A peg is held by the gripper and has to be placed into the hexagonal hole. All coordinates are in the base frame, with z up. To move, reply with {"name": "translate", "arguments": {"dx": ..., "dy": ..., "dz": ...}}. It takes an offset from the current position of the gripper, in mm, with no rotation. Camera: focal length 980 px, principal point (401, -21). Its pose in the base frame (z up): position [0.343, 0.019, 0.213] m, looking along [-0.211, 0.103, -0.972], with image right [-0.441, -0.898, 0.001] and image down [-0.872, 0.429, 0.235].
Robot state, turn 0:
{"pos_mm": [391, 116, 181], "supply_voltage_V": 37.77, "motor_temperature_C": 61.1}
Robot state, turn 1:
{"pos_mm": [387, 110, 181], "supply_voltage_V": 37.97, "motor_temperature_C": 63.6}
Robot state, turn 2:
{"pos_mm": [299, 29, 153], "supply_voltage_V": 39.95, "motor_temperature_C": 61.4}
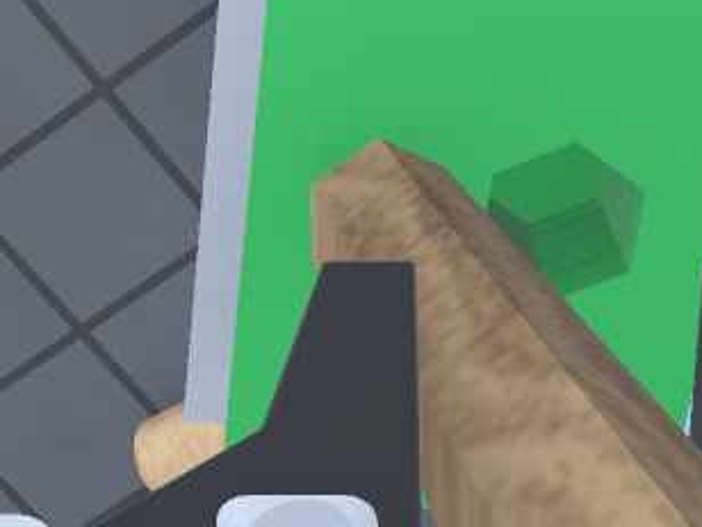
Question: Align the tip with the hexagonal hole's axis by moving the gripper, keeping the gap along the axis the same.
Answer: {"name": "translate", "arguments": {"dx": -11, "dy": -15, "dz": 0}}
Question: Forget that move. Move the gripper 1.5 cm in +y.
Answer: {"name": "translate", "arguments": {"dx": 0, "dy": 15, "dz": 0}}
